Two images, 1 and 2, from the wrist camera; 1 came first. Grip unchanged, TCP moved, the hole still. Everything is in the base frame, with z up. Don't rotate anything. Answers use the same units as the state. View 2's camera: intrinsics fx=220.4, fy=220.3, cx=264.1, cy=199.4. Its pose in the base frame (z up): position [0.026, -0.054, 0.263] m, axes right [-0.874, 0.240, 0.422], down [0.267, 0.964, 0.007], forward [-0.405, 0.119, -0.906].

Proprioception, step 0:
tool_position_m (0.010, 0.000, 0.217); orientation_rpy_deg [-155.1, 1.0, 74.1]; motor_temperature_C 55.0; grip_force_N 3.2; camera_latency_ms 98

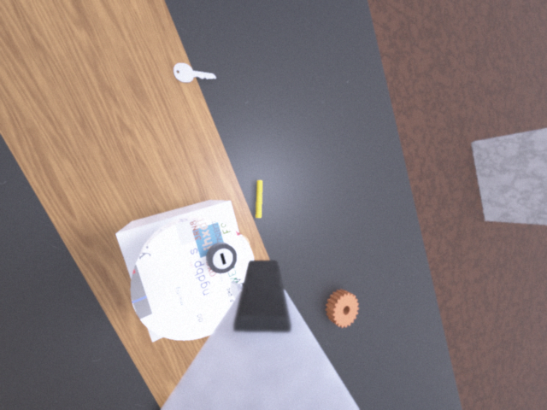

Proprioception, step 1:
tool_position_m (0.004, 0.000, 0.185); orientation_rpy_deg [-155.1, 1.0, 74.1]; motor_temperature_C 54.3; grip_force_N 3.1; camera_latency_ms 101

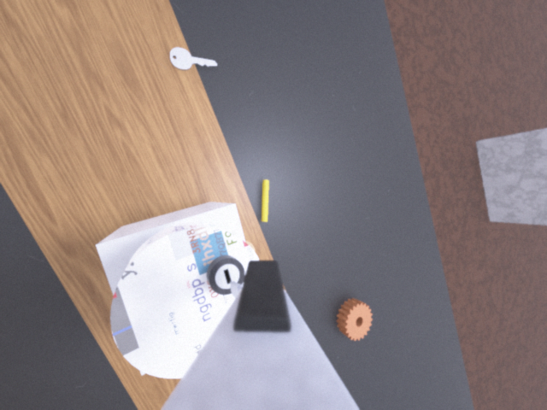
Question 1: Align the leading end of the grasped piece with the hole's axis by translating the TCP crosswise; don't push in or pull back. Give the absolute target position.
(0.003, 0.000, 0.185)

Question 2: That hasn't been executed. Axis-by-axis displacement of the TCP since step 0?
(-0.006, 0.000, -0.032)

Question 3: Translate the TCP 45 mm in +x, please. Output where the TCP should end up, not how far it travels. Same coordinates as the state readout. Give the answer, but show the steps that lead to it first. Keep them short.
Now at (0.004, 0.000, 0.185)
Move by (0.045, 0.000, 0.000)
x: 0.004 + 0.045 = 0.049
y: 0.000 + 0.000 = 0.000
z: 0.185 + 0.000 = 0.185
So: (0.049, 0.000, 0.185)
